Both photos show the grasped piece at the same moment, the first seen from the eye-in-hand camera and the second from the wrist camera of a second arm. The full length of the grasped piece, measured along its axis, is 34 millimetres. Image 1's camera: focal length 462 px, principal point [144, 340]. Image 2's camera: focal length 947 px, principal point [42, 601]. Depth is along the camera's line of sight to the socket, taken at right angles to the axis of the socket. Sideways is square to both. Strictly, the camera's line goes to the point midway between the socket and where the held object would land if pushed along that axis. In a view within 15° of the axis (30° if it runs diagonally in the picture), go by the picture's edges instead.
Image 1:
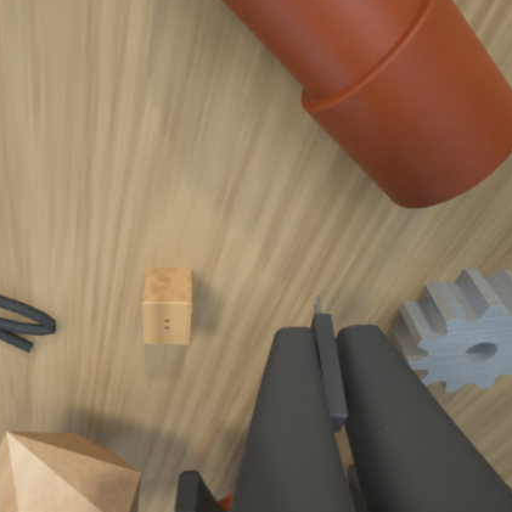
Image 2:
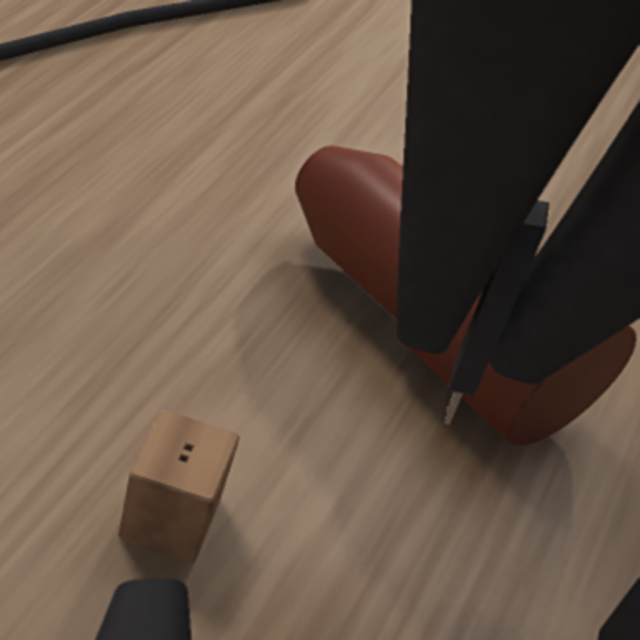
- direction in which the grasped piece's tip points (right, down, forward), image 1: [0.15, -0.73, 0.66]
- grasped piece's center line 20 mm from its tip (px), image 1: [325, 367]
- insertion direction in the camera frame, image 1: [0.06, -0.71, 0.70]
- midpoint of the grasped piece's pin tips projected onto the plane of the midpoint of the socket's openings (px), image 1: [310, 279]
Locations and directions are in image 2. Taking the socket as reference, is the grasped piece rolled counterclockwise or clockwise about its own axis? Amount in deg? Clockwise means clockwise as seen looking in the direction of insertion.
2° counterclockwise
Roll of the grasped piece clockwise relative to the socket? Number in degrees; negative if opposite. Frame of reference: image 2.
-2
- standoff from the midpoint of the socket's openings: 8.0 mm
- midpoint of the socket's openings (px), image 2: [186, 452]
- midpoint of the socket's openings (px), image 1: [167, 324]
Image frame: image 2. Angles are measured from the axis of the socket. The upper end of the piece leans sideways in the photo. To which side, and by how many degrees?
Left, 5°
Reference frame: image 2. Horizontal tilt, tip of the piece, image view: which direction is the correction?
Left
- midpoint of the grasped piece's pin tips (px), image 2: [448, 416]
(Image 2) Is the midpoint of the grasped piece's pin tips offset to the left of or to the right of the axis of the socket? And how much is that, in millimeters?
34.3 mm right
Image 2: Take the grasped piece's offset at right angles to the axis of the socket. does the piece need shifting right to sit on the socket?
no
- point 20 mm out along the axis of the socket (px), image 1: [165, 381]
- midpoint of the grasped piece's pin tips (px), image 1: [316, 301]
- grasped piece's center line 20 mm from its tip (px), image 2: [494, 305]
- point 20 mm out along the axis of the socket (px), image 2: [212, 350]
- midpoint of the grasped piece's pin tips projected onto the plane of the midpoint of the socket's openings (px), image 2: [427, 453]
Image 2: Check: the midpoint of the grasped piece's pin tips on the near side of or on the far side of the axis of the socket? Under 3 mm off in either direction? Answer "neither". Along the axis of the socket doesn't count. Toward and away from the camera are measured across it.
far side
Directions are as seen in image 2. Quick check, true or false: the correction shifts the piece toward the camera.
True
